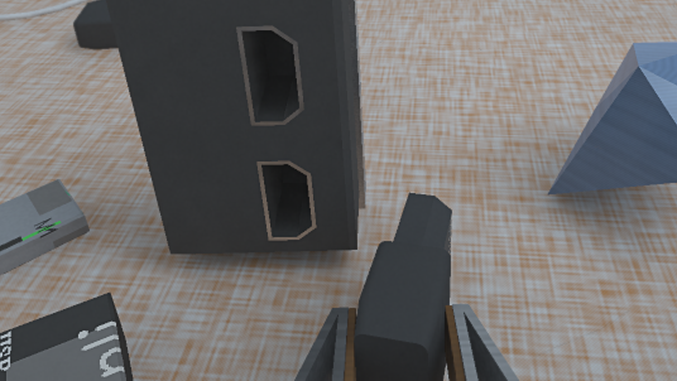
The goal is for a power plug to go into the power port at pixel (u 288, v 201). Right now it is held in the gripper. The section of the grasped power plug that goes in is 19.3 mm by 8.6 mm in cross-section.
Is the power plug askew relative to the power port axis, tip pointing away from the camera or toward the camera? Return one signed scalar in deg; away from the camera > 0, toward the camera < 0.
6
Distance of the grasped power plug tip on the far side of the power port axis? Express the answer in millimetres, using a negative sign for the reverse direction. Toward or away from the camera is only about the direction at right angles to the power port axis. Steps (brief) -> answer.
Tip at (430, 234), power port at (288, 201)
Gap along the axis ≈ 6.0 mm
Pushed straight in, it lands at (427, 214)
Its miss has a component of 7.9 px away from the camera
Scale that way ≈ 3.65 px/mm
Offset = 7.9 / 3.65 = 2.2 mm
=> 2.2
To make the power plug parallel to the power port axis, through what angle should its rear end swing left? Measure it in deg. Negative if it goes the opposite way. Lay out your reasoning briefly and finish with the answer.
Tip at (430, 234)
30 mm back along its center line: (400, 353)
If it were straight, that would be at (444, 371)
The difference has a component of 44.6 px left
At about 6.26 px/mm, that's 44.6 / 6.26 = 7.1 mm
Its rear end leans asin(7.1 / 30) = 14° that way, so its tip points right
=> -14
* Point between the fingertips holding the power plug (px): (400, 329)
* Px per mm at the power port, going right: 4.8
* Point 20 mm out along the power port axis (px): (274, 277)
